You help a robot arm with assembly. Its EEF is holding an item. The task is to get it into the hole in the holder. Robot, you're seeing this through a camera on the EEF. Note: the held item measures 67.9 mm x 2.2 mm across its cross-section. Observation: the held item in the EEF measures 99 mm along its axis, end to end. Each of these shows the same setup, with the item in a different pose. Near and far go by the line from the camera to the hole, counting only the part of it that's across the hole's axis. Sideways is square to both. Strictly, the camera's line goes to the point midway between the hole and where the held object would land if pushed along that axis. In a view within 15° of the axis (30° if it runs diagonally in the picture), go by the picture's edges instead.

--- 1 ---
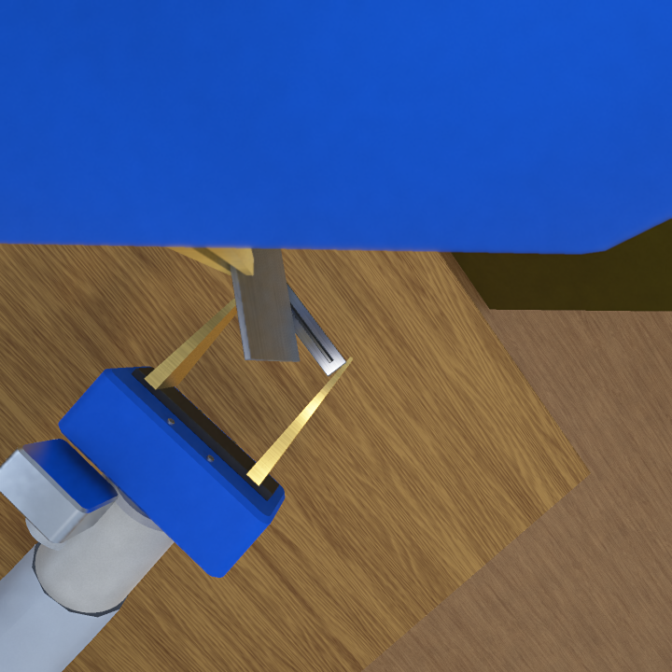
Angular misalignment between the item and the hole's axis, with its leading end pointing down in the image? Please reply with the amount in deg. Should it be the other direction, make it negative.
-2.3

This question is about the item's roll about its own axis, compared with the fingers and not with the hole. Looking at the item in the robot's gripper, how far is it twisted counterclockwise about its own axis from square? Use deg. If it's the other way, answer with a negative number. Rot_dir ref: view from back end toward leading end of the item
+10.8

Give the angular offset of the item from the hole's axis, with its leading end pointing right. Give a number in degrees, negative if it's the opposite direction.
+5.3

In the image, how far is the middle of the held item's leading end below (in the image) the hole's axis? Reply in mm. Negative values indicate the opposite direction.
-5.5

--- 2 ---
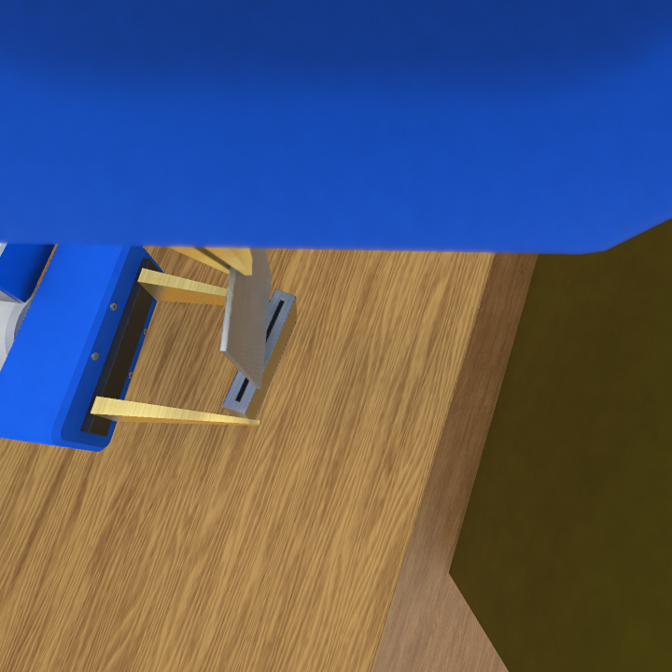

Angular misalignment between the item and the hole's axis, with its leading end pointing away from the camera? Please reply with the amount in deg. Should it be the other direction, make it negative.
+3.7

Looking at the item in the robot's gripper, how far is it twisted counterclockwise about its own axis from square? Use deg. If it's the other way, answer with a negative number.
-2.0

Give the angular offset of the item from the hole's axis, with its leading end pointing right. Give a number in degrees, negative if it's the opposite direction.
+2.4

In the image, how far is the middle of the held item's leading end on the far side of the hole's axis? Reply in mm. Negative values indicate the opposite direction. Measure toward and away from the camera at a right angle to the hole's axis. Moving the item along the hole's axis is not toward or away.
+5.2

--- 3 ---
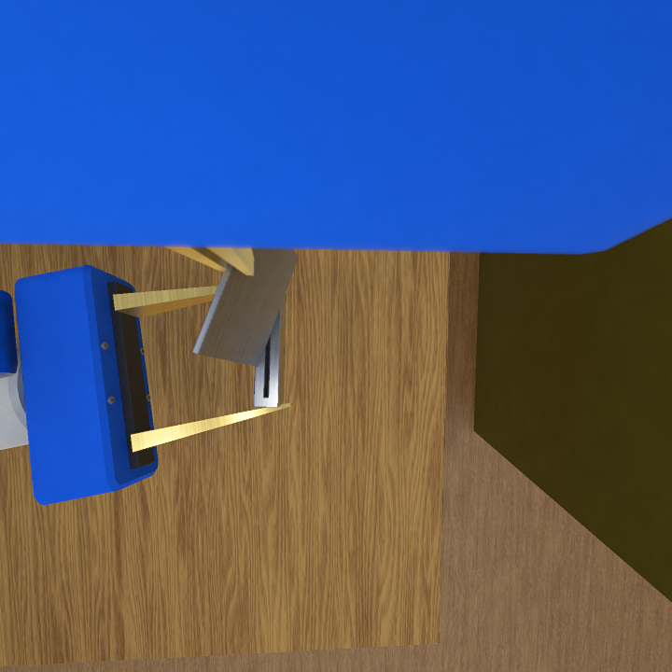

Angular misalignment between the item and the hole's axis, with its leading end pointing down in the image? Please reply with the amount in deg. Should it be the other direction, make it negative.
-0.1

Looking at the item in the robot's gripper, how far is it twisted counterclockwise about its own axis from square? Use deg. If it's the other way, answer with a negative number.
-18.5

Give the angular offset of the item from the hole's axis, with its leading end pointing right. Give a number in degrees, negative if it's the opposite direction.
+4.1

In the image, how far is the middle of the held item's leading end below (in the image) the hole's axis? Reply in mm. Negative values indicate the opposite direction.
-15.9

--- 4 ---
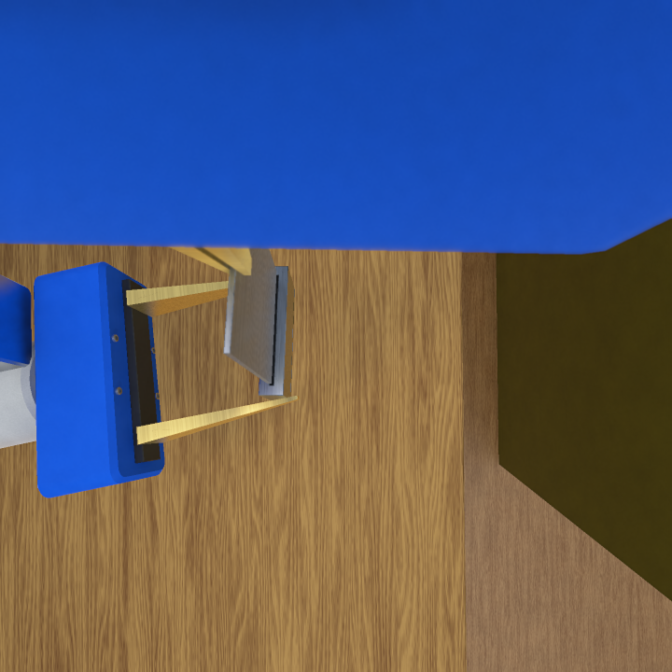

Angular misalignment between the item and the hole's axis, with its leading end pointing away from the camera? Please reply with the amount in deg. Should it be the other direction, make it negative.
+0.3

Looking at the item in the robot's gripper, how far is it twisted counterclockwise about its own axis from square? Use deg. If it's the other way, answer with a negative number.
0.0

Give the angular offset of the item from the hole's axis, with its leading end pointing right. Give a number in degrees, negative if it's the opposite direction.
-0.5

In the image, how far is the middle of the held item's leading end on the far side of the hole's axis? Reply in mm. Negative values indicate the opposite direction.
0.0

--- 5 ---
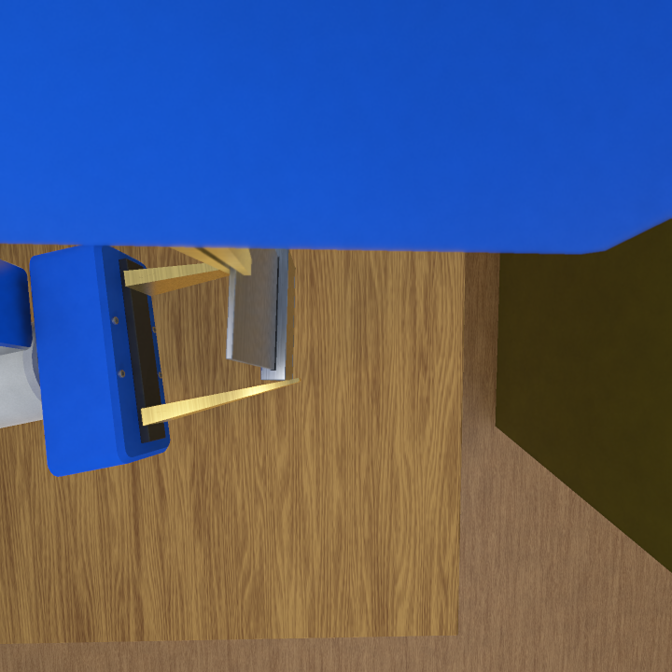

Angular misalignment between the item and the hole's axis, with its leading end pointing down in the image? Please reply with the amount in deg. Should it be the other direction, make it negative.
0.0

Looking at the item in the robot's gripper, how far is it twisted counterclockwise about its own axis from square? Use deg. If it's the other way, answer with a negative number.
0.0

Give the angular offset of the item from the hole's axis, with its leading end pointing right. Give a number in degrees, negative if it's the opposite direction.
0.0

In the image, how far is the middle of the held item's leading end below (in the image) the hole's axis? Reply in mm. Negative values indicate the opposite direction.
0.0

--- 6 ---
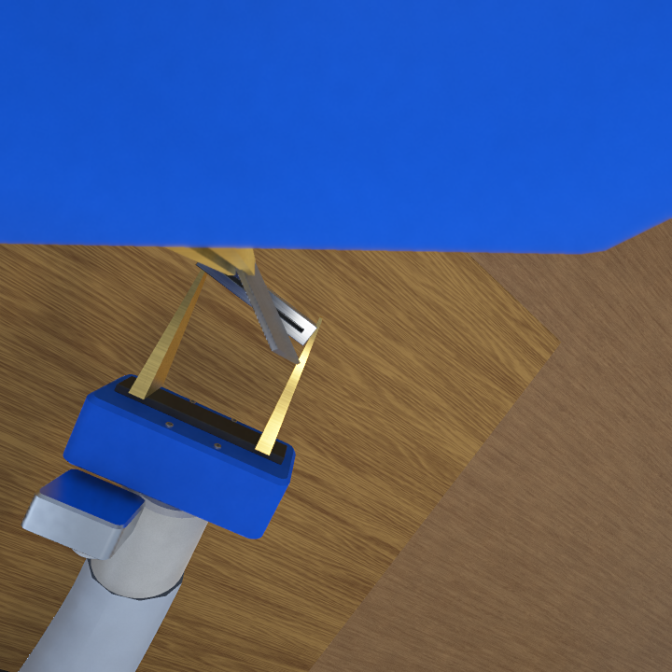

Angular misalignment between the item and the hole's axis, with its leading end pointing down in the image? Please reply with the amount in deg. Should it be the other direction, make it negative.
+11.8

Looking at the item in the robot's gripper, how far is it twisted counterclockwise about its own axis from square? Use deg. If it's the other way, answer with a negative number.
+25.2

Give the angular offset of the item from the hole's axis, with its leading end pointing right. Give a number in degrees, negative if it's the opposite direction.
+3.6

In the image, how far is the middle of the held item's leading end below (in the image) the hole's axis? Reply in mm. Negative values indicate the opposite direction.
+8.7

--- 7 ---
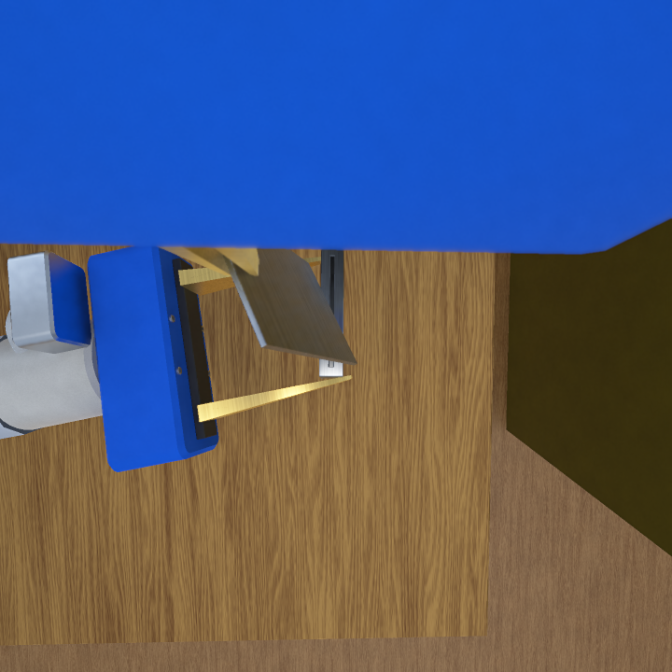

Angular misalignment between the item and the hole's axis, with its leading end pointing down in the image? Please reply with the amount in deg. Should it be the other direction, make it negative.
+0.2

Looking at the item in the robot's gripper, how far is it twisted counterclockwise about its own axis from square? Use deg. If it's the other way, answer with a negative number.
+27.0

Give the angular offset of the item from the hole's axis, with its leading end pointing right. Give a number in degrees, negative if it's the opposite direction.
+20.9

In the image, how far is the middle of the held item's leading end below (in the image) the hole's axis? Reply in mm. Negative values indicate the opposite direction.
+3.6

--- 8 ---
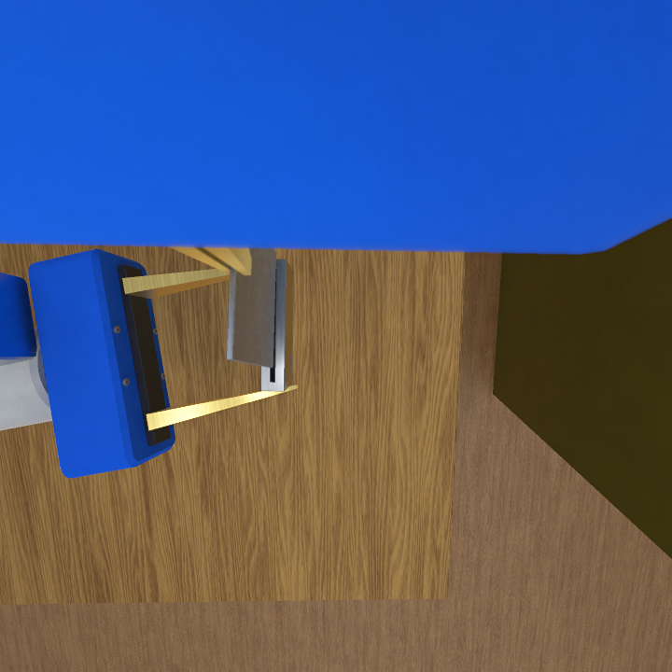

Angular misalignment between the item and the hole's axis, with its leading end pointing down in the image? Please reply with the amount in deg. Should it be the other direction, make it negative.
+5.2

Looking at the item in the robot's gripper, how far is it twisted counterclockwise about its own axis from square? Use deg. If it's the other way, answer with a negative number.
0.0

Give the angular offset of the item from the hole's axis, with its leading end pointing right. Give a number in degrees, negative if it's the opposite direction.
-0.7

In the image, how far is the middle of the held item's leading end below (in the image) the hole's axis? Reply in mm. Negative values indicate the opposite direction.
-8.6
